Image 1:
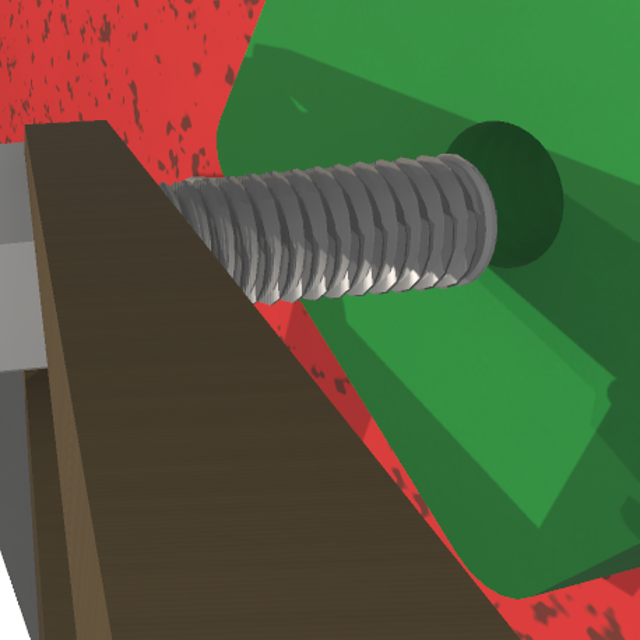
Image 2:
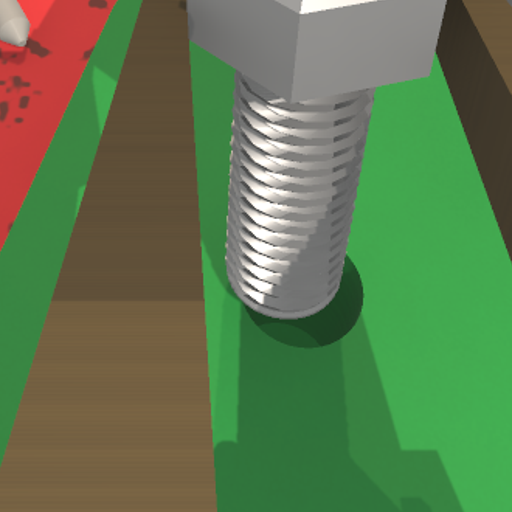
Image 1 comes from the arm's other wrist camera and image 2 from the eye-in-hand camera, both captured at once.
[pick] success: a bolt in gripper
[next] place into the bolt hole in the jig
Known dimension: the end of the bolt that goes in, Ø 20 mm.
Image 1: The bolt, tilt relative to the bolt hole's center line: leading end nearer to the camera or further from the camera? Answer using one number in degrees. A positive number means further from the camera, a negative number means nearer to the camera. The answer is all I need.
-8

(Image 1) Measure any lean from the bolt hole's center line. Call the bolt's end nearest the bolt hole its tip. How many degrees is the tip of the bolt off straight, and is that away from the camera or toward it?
8°, toward the camera

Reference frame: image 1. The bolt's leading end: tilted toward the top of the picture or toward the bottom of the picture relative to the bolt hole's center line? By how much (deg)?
down, 6°

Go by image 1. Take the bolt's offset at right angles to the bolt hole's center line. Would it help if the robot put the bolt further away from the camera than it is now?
No

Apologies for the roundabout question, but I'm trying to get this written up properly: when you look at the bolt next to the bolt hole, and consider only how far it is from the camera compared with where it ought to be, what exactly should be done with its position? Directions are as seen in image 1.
Move it closer to the camera

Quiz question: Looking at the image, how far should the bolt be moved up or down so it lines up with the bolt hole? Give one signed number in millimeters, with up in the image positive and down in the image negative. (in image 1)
+2 mm

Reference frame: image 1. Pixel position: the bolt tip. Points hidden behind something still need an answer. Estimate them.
(455, 220)

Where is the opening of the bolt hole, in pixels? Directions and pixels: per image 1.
(495, 195)

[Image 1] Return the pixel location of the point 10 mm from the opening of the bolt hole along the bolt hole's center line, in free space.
(434, 207)

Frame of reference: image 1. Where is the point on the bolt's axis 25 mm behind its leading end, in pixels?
(285, 236)

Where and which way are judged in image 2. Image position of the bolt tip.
(282, 271)

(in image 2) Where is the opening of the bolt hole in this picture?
(301, 287)

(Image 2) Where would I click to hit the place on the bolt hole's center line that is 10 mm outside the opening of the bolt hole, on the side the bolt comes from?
(308, 260)

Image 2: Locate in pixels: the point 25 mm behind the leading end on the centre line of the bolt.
(293, 173)

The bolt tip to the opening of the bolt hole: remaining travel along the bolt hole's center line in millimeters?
5 mm

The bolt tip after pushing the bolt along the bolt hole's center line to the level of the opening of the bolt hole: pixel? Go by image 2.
(280, 284)

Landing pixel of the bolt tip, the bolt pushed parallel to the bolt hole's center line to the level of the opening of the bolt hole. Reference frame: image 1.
(484, 214)
